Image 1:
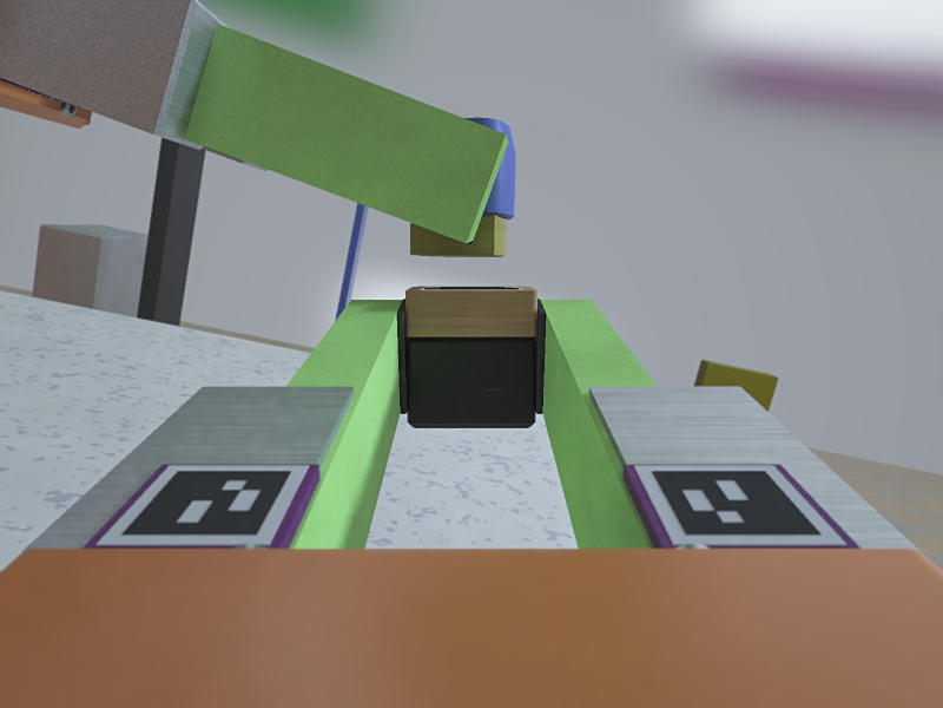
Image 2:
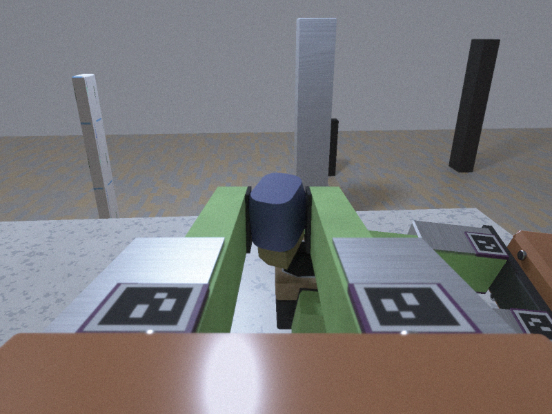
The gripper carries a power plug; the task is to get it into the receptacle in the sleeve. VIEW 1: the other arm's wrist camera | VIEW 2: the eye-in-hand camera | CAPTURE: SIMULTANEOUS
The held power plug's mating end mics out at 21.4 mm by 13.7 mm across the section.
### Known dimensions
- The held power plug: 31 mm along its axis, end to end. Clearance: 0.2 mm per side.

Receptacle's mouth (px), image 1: [471, 288]
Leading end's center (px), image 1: [462, 256]
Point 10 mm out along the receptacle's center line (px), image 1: [471, 245]
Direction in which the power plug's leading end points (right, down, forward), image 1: [-0.02, 0.99, 0.11]
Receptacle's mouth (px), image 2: [299, 258]
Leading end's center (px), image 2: [280, 249]
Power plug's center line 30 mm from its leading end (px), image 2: [276, 188]
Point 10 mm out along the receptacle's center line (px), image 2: [300, 240]
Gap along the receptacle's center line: 7.4 mm
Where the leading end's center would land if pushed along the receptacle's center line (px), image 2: [281, 262]
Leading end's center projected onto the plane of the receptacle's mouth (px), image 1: [462, 286]
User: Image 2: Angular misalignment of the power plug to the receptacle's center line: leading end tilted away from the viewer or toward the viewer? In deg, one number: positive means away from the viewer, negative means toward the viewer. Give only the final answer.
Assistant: -1
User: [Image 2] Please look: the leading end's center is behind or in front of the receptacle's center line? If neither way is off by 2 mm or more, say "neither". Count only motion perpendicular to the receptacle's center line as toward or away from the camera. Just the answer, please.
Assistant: In front
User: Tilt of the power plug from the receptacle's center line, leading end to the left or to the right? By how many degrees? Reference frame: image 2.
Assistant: Right, 2 deg
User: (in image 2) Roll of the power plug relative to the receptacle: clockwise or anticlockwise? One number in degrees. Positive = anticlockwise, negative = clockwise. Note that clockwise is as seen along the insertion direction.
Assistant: -22
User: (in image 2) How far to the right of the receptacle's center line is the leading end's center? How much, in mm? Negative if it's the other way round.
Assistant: -8.1
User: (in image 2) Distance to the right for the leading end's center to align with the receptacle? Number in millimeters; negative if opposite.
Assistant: +8.1
